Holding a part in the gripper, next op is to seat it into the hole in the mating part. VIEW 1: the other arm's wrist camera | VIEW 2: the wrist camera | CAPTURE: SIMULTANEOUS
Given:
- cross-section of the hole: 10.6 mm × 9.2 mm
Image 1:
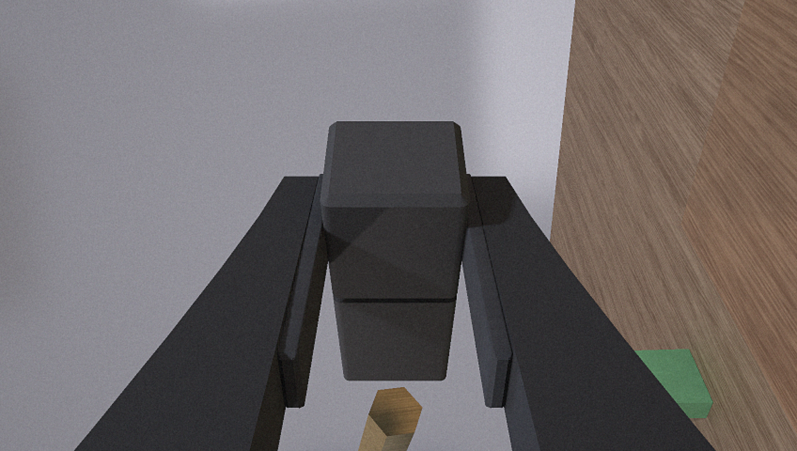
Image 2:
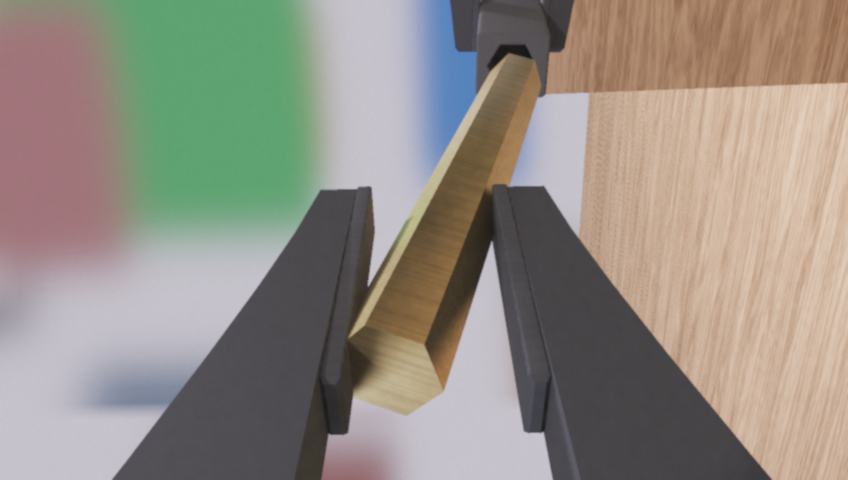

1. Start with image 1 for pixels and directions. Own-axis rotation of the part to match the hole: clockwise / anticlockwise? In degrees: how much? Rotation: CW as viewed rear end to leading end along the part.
12° anticlockwise

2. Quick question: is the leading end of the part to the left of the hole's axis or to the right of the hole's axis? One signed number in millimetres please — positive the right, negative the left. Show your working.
Leading end at (395, 410), hole at (394, 341)
Gap along the axis ≈ 18.3 mm
Pushed straight in, it lands at (395, 358)
Its miss has a component of 1.0 px to the right
Scale that way ≈ 6.38 px/mm
Offset = 1.0 / 6.38 = 0.2 mm
Answer: 0.2

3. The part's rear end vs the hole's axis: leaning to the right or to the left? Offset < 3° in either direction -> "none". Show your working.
Leading end at (395, 410)
10 mm back along its center line: (387, 434)
If it were straight, that would be at (395, 433)
The difference has a component of 8.3 px to the left
At about 5.24 px/mm, that's 8.3 / 5.24 = 1.6 mm
Its rear end leans asin(1.6 / 10) = 9° that way, so its leading end points to the right
Answer: left

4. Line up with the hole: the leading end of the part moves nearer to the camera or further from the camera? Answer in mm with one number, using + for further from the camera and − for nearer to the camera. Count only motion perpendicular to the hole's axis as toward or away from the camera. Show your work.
Image 1: leading end at (395, 410), hole at (394, 341)
Image 2: leading end at (515, 78), hole at (512, 66)
Let g be the gap along the axis, d the offset away from image 1's camera, and s the offset to the right in image 1
s ≈ 0.2 mm
In image 1 it looks 12.1 mm out along the axis: 0.52 g - 0.86 d = 12.1
In image 2 it looks 2.4 mm out along the axis: 0.29 g + 0.95 d + 0.11 s = 2.4
Solving: g = 18.2 mm, d = -3.1 mm
Answer: 3.1
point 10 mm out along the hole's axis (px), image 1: (394, 372)
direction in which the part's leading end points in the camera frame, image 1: [0.16, -0.68, -0.72]
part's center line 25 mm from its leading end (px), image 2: (494, 127)
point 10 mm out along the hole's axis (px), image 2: (513, 80)
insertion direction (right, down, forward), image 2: [0.10, -0.53, 0.84]
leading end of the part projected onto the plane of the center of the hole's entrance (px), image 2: (513, 52)

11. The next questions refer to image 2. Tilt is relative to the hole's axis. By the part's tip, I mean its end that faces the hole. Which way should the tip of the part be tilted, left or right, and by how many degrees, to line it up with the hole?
Left, 9 degrees

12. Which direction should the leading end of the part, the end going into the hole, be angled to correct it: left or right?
left
